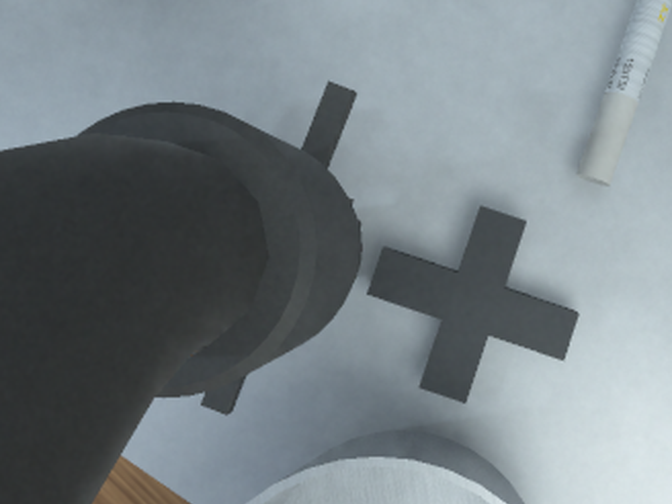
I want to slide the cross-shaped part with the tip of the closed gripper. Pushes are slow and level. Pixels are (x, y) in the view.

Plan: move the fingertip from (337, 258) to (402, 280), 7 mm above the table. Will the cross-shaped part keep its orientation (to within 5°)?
Yes
